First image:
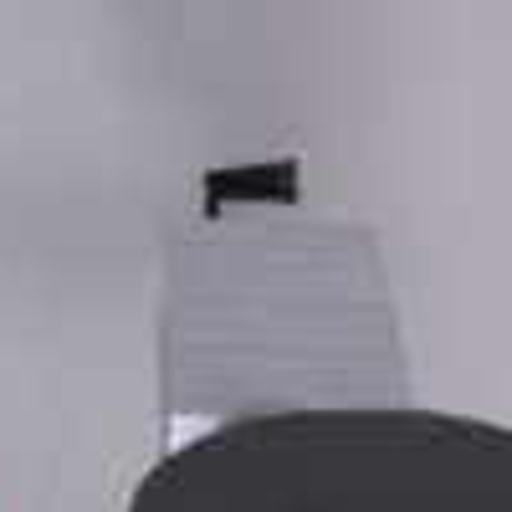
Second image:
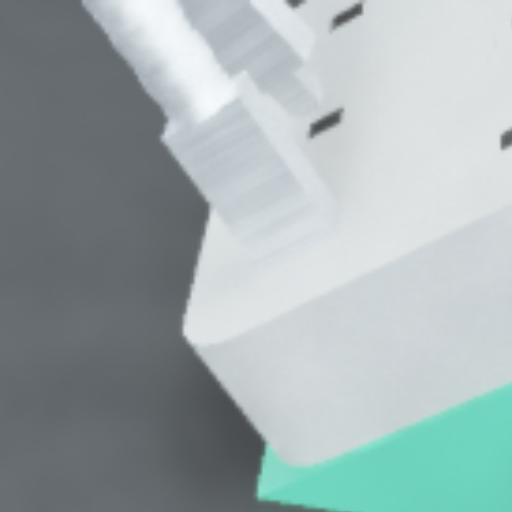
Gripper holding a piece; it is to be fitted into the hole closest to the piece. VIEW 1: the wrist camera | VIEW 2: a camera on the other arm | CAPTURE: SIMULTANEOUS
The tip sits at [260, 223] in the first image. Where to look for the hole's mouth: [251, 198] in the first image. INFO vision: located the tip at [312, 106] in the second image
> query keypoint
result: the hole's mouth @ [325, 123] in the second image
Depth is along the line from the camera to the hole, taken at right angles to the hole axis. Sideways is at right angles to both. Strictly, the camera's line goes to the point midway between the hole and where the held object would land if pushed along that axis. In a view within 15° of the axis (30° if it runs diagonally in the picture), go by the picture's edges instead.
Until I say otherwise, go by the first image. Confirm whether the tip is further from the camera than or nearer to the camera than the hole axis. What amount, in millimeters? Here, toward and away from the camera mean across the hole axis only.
0.1 mm further
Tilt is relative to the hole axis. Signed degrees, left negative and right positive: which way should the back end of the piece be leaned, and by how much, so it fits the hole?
+8°
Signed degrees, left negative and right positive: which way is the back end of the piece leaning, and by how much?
-8°
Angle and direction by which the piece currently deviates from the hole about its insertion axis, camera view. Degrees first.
7° clockwise
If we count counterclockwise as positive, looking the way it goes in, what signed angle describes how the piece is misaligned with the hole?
-7°
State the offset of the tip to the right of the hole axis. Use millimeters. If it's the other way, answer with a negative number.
-0.2
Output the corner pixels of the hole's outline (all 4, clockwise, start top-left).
[202, 171], [296, 158], [300, 225], [207, 238]
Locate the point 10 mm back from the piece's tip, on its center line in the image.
[271, 314]
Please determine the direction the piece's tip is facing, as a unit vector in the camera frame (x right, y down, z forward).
[-0.04, -0.25, 0.97]
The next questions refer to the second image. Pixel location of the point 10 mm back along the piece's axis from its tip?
[254, 44]
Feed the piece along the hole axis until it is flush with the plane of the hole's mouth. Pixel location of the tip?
[324, 124]
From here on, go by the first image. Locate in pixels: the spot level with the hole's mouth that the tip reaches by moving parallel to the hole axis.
[249, 202]
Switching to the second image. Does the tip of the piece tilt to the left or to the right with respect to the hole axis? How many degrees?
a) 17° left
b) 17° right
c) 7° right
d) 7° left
c
